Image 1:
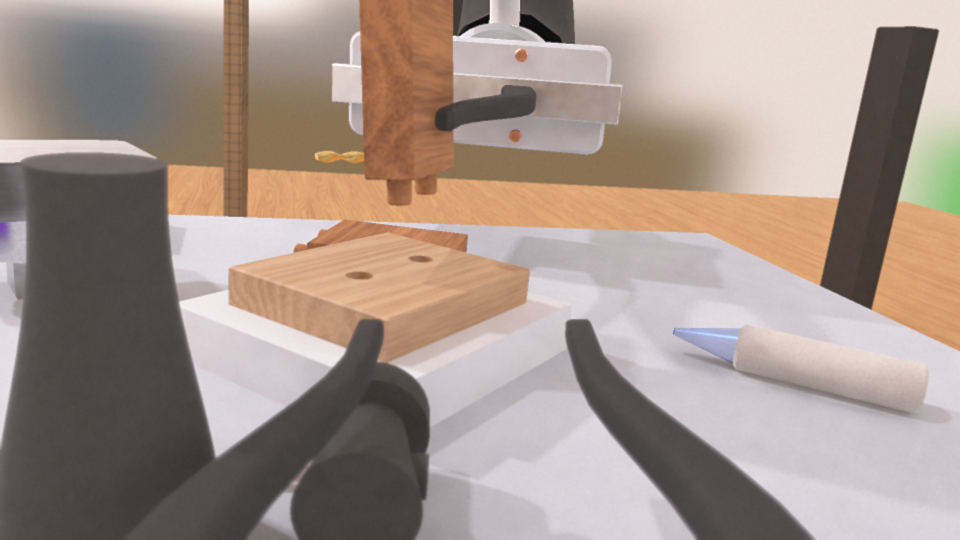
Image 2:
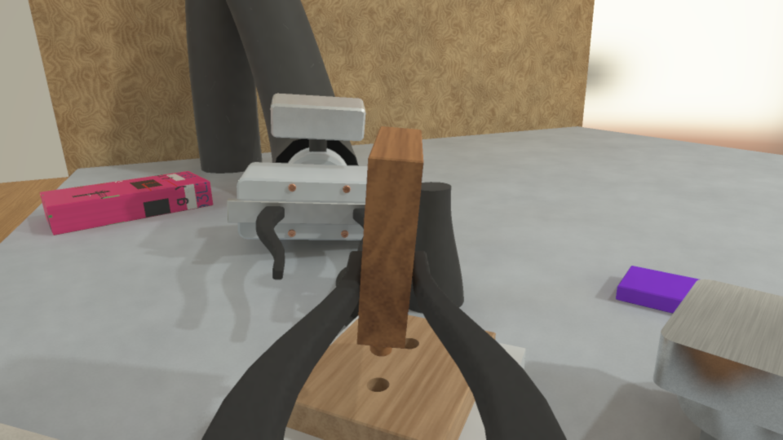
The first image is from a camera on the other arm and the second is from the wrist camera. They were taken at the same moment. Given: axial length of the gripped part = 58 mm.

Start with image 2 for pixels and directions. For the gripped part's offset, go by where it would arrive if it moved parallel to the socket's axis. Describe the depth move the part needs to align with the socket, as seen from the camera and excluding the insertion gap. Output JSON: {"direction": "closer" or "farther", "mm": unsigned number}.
{"direction": "farther", "mm": 6.7}
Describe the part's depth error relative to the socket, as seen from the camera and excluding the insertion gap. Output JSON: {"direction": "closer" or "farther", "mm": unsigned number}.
{"direction": "closer", "mm": 6.7}
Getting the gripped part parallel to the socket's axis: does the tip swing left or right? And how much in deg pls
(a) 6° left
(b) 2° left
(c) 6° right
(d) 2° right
c
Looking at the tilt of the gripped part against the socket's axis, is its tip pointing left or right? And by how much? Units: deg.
left, 6°
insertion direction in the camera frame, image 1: [-0.09, 0.96, 0.27]
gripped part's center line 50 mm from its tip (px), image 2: [396, 168]
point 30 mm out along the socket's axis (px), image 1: [398, 154]
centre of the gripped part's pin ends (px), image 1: [413, 198]
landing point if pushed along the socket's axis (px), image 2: [384, 375]
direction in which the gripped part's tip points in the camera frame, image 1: [0.00, 0.98, 0.21]
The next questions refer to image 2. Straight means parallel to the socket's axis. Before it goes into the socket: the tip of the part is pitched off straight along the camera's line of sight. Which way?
Away from the lens
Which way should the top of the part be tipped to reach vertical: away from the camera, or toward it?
away
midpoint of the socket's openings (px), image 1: [391, 266]
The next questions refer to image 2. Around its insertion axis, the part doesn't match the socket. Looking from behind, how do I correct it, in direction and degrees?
Clockwise by 22°
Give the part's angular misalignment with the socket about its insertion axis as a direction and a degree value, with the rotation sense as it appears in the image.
anticlockwise 22 deg
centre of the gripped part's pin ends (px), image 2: [383, 326]
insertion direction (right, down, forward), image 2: [0.02, 0.95, 0.30]
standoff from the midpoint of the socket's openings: 0.0177 m
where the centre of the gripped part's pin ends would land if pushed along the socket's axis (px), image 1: [409, 262]
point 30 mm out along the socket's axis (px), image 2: [392, 280]
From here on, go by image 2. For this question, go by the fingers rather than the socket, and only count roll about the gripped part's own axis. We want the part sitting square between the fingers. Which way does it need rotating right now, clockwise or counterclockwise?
It needs rotating counterclockwise, by 3°.
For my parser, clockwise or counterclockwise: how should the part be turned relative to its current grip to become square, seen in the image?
counterclockwise
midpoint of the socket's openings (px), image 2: [394, 362]
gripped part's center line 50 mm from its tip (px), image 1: [410, 3]
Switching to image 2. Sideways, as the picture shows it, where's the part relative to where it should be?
Too far left
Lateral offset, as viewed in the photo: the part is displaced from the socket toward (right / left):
Left
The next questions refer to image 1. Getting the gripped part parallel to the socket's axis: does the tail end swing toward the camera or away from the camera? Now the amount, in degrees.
toward, 4°
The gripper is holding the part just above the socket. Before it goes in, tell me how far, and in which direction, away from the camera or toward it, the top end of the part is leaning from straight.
4 degrees, away from the camera
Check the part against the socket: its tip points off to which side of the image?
Right
